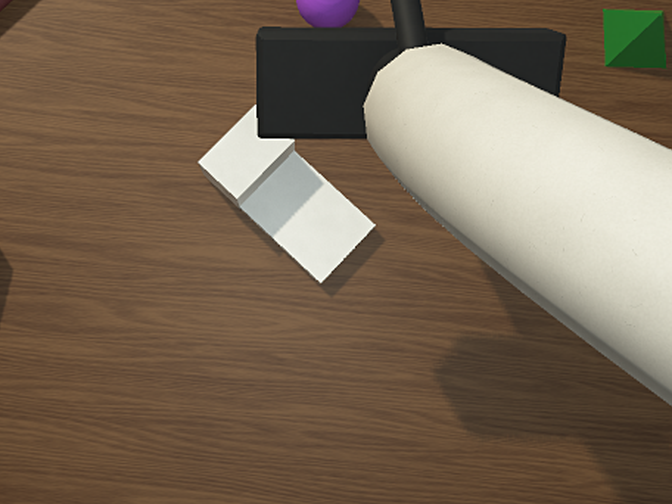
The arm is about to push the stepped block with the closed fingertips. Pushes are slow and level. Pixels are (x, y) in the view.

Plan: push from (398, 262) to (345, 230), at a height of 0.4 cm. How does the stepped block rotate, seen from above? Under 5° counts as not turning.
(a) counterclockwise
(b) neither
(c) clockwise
b
